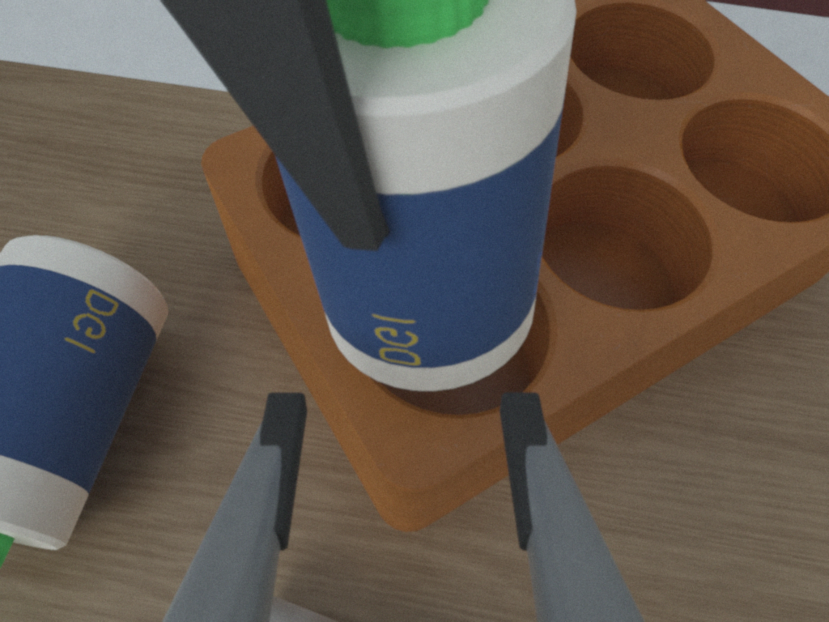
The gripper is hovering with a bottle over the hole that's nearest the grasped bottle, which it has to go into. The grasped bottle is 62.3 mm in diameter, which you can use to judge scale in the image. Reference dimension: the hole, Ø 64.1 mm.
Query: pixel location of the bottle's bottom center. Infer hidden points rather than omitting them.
(429, 303)
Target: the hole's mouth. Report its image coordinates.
(453, 319)
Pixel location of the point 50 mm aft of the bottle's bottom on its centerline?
(419, 180)
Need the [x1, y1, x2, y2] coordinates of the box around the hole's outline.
[356, 241, 551, 411]
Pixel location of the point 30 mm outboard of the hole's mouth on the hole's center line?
(462, 269)
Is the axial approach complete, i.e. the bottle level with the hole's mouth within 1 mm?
No
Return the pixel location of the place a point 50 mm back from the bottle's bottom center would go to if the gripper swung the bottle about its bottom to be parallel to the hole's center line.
(441, 197)
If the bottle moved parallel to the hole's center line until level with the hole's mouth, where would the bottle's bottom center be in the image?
(427, 327)
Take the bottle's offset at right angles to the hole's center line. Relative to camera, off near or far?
Near
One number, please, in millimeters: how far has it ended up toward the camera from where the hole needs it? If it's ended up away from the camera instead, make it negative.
+4.2 mm
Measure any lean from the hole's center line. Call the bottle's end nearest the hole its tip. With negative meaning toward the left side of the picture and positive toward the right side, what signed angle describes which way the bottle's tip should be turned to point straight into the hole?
-7°
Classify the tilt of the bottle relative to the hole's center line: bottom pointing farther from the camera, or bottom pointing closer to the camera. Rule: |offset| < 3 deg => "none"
Closer
